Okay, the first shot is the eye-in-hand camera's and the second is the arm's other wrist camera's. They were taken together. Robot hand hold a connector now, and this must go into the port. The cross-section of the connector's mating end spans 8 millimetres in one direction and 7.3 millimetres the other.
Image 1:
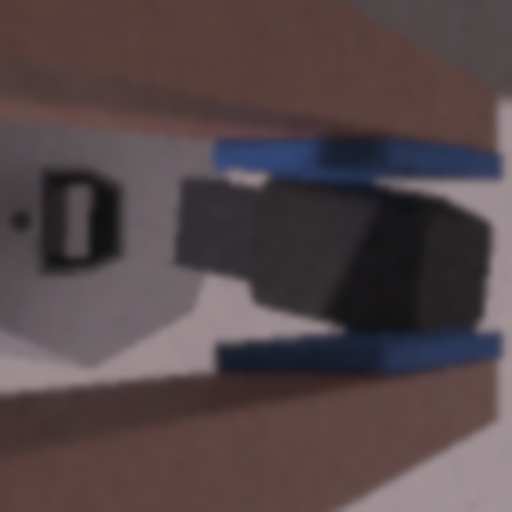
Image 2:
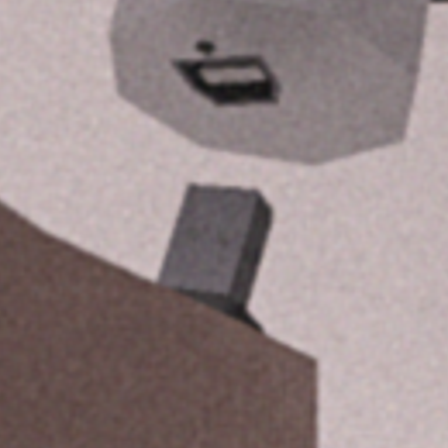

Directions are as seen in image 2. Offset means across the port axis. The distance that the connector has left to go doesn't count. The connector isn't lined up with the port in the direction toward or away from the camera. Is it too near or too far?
Too far

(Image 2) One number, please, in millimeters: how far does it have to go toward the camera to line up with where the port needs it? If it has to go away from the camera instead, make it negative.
+4.9 mm

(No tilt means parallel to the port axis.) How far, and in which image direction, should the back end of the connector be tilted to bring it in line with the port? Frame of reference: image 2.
5° to the right

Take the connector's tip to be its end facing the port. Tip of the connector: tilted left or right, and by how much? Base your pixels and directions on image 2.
Right by 5°

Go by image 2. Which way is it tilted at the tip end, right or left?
right

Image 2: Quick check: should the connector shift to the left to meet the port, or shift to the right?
It should shift to the left.

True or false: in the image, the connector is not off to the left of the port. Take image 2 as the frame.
True

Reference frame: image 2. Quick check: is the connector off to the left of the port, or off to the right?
It's off to the right.
